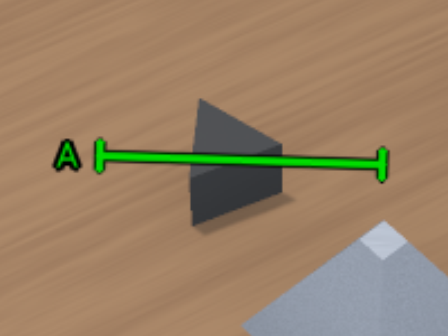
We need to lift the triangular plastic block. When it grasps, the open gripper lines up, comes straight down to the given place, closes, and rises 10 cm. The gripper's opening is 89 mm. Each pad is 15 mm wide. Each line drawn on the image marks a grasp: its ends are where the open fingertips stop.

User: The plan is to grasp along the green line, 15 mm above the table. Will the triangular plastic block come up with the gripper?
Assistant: Yes
